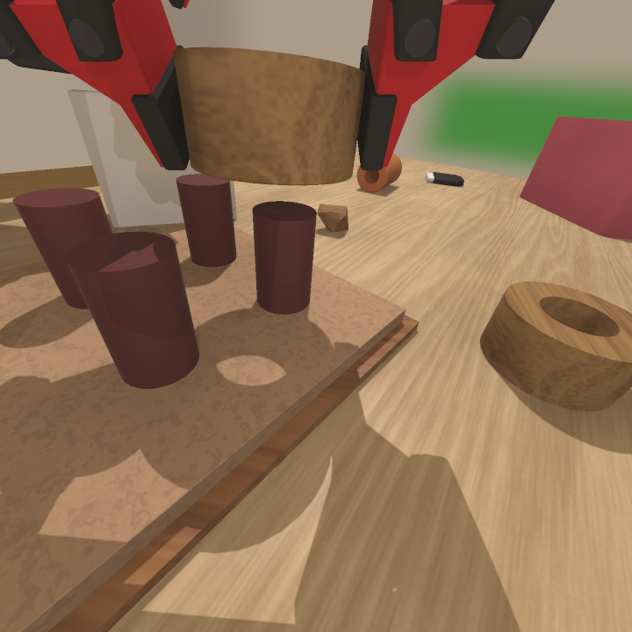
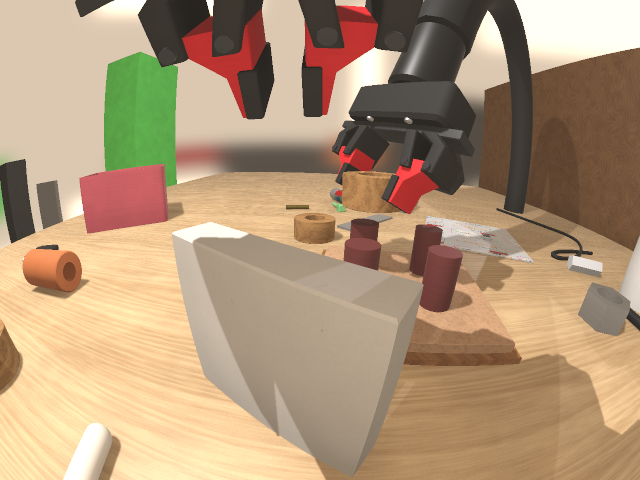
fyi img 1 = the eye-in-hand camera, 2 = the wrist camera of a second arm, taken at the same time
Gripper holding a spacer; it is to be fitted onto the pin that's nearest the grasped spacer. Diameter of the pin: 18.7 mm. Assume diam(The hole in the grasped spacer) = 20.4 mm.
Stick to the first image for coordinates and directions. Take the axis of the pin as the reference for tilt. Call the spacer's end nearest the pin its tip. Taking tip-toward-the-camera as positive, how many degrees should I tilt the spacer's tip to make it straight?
-1.7 degrees
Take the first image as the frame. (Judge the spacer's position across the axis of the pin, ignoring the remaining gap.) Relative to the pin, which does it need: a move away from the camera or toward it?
away
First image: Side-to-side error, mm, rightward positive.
-3 mm
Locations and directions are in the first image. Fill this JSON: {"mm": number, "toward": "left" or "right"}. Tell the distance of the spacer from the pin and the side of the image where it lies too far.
{"mm": 3, "toward": "left"}
